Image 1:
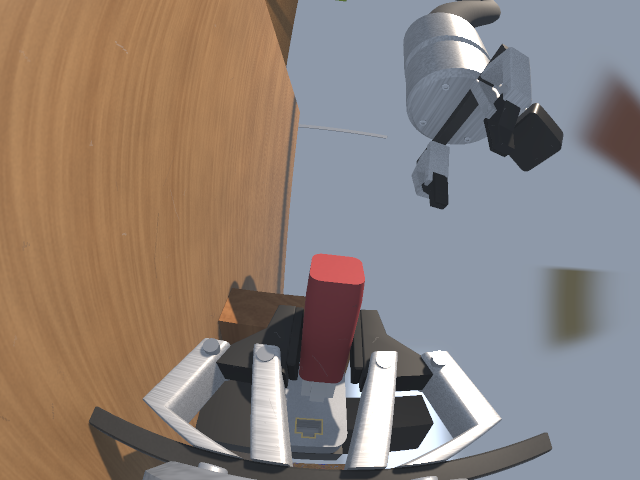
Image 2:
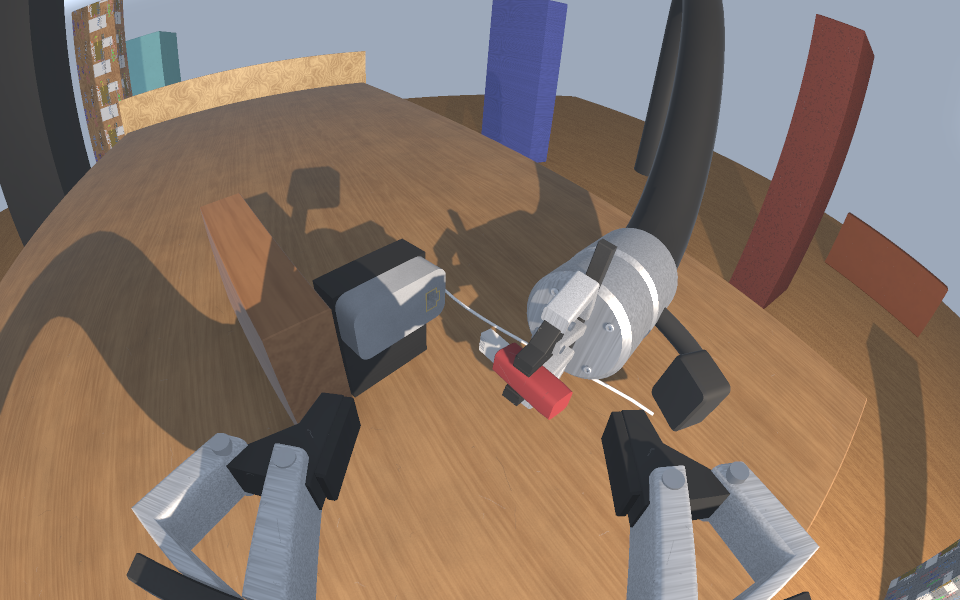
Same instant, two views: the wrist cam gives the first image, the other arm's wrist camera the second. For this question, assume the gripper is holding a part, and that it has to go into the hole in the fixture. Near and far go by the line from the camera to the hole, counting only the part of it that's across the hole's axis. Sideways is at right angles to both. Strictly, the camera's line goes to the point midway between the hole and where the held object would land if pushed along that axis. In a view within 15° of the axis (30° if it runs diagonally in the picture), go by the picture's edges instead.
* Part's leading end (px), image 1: x=317, y=390
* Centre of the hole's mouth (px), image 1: x=309, y=426
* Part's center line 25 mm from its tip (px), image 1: x=324, y=346
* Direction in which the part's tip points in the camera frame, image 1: [-0.12, 0.91, 0.40]
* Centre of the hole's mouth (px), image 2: x=431, y=299
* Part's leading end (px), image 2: x=484, y=338
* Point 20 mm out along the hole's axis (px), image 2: x=456, y=316
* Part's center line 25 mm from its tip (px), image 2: x=517, y=368
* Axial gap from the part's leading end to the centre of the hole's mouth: 42.2 mm
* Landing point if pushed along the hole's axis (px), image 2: x=428, y=301
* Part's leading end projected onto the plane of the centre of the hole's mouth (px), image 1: x=309, y=422
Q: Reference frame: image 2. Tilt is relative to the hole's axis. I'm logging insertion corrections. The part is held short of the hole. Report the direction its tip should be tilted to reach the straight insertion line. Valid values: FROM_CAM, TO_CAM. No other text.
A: TO_CAM
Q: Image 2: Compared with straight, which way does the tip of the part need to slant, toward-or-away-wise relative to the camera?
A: Toward the camera
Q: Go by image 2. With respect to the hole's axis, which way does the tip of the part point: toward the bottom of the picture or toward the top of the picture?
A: Up
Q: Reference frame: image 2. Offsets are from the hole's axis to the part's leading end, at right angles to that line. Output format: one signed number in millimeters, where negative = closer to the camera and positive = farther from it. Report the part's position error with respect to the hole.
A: -1.4
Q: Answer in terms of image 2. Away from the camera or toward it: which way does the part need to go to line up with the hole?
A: away
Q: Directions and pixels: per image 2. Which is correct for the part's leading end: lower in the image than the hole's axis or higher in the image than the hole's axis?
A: Lower
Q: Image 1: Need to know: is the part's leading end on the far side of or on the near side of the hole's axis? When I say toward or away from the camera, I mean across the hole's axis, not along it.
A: Far side
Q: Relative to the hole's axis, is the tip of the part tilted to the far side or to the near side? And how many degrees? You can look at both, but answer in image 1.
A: Near side, 9°
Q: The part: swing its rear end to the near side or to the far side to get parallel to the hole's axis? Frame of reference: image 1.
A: Near side
